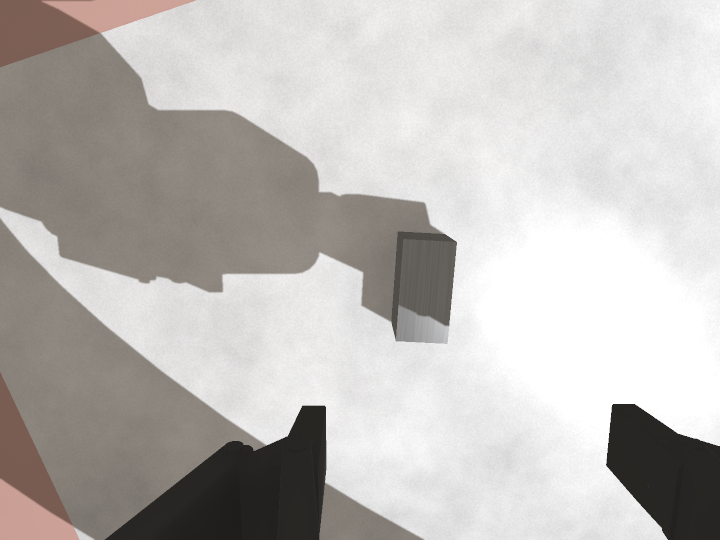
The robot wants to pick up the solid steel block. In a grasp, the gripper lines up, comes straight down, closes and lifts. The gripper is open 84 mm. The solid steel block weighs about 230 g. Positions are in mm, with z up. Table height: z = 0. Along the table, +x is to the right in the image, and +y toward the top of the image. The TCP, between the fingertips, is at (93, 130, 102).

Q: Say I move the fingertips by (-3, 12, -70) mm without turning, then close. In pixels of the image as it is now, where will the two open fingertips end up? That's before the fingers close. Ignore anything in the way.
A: (328, 327) and (524, 327)

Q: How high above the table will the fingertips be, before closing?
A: 32 mm

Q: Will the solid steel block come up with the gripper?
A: No
